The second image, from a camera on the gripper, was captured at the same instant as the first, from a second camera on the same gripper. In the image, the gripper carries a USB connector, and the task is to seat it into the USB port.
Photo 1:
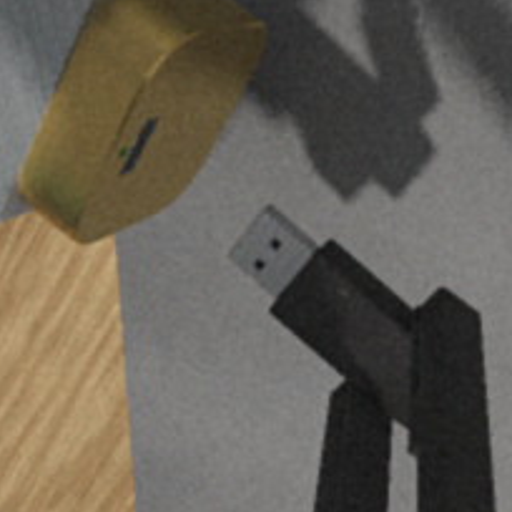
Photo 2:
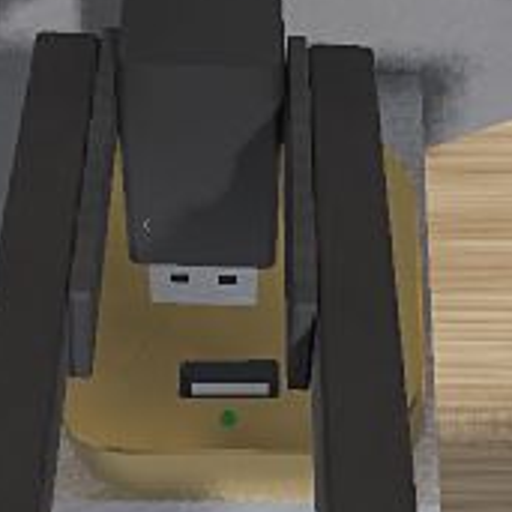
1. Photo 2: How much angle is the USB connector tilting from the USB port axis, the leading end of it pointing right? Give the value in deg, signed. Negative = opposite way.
-7
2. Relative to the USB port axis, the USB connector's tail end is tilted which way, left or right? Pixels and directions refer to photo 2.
right
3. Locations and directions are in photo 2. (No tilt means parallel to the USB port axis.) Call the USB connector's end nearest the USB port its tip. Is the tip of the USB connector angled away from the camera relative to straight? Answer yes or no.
no
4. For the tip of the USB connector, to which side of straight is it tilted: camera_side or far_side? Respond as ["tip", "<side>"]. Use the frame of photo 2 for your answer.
["tip", "camera_side"]
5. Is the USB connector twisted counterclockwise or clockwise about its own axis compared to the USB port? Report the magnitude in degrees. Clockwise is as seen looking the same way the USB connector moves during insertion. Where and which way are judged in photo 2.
0 deg
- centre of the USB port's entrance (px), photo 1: [138, 146]
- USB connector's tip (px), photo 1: [247, 229]
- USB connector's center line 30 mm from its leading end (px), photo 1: [374, 339]
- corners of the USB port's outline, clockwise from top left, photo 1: [145, 120], [160, 116], [132, 171], [117, 176]
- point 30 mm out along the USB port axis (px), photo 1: [269, 247]
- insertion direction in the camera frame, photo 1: [-0.79, -0.61, 0.06]
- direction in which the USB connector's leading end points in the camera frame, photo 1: [-0.75, -0.65, -0.05]
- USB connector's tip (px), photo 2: [204, 287]
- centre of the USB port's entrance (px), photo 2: [229, 378]
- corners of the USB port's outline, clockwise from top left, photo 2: [180, 360], [279, 359], [279, 397], [178, 397]
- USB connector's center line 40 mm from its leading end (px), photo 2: [201, 71]
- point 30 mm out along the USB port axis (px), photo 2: [201, 267]
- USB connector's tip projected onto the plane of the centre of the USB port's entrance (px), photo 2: [227, 378]
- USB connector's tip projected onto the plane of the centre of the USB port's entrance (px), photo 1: [139, 145]
